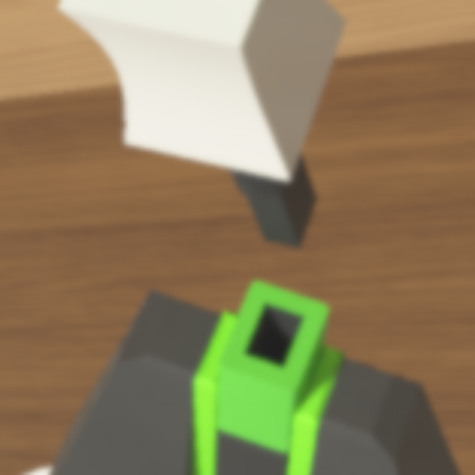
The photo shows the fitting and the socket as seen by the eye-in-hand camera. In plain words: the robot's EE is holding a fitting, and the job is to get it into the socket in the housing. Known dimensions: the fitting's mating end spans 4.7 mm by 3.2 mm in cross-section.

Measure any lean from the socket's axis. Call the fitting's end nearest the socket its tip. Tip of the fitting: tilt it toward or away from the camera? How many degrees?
Toward, 5°
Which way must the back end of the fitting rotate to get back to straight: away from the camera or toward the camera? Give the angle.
Away from the camera, 5°
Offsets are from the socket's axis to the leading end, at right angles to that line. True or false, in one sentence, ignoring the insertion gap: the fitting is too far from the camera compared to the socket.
True, it is too far from the camera.
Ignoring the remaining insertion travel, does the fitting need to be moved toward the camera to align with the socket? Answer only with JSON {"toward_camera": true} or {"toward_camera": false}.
{"toward_camera": true}
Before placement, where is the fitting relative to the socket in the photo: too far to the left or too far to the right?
It's too far to the right.
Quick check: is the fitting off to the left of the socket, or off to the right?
It's off to the right.
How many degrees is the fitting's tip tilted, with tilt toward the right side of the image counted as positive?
11°
